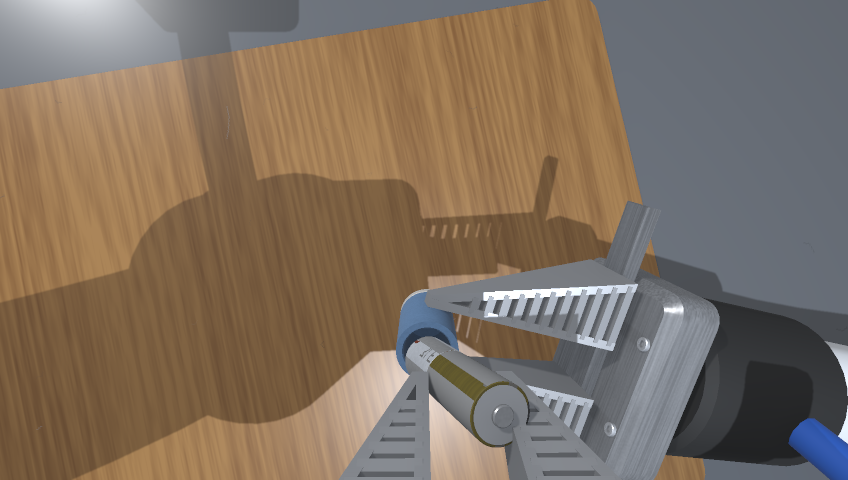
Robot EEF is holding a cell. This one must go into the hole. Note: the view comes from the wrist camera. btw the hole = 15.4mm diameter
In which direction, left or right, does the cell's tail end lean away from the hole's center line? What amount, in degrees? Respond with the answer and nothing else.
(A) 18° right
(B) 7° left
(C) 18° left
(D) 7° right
A

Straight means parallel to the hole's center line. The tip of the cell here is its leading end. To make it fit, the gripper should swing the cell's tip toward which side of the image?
Right

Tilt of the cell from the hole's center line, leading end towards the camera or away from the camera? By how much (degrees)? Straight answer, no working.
10° away

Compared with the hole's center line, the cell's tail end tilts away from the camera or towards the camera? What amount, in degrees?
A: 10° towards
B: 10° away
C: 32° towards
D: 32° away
A
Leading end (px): (427,359)
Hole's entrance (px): (427,351)
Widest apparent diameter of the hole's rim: 48 px
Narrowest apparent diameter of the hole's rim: 44 px
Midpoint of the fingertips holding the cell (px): (461,378)
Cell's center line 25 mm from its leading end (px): (457,381)
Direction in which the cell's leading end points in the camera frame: [-0.31, -0.01, 0.95]
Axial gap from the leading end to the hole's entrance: 4.6 mm
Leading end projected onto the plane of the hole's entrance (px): (426,352)
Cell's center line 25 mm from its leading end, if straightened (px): (427,400)
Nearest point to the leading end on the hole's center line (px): (427,357)
